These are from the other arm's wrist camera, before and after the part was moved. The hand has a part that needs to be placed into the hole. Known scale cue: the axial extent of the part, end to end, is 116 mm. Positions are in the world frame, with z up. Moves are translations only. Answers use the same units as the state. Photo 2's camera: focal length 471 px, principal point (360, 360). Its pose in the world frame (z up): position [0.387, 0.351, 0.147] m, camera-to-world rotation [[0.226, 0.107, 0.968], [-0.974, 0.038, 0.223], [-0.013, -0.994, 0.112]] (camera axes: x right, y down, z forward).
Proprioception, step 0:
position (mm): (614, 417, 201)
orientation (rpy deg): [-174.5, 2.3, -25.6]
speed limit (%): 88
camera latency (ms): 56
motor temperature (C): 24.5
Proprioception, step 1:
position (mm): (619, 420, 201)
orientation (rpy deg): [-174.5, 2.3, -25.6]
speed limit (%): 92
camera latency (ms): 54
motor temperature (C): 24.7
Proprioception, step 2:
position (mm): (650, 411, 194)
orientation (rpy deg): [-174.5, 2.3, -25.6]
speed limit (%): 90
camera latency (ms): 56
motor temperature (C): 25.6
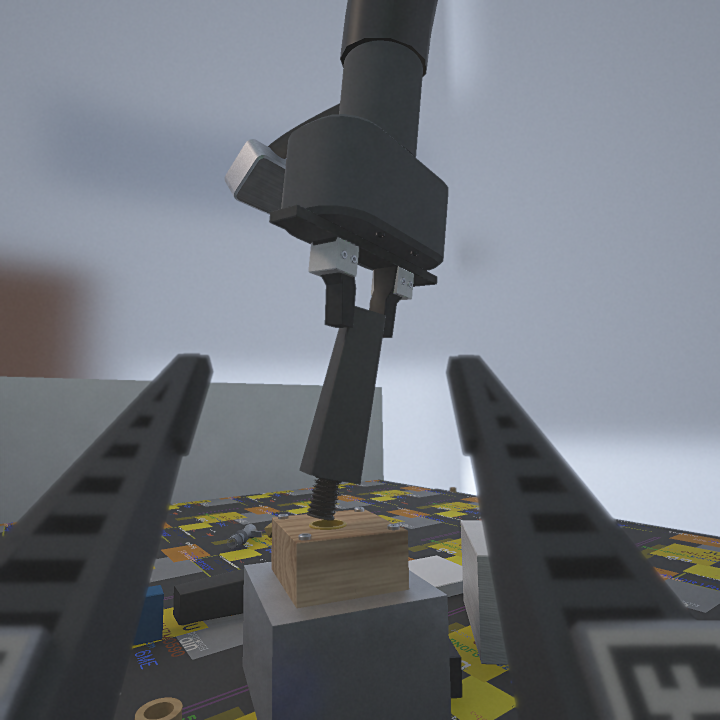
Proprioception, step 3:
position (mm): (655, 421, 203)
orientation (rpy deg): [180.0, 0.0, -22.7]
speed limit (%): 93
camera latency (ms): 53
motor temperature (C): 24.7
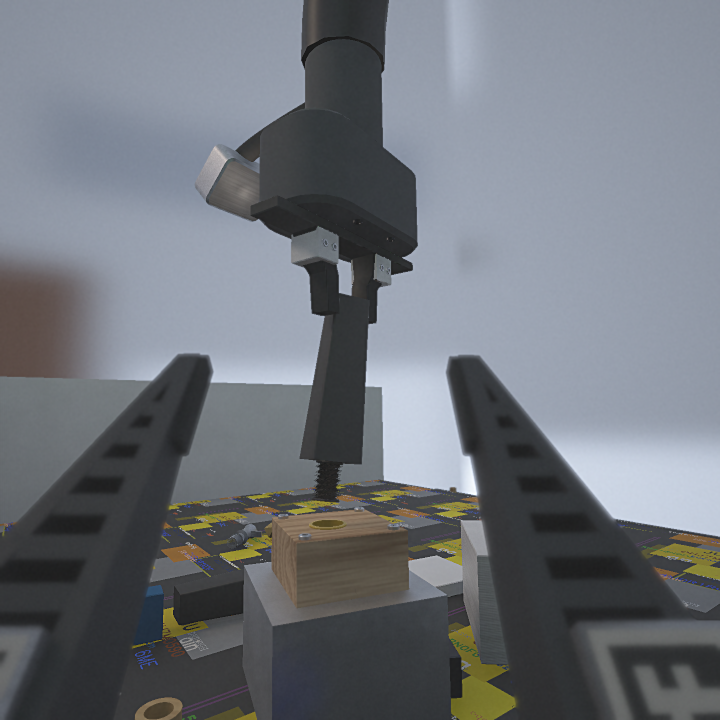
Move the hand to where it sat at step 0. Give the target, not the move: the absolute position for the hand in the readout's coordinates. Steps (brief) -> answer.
Now at (655, 421, 203)
Move by (-41, -4, -2)
x: 655 - 41 = 614
y: 421 - 4 = 417
z: 203 - 2 = 201
=> (614, 417, 201)
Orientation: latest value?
[180.0, 0.0, -22.7]
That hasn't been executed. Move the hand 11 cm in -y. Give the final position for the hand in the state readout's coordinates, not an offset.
(655, 311, 203)
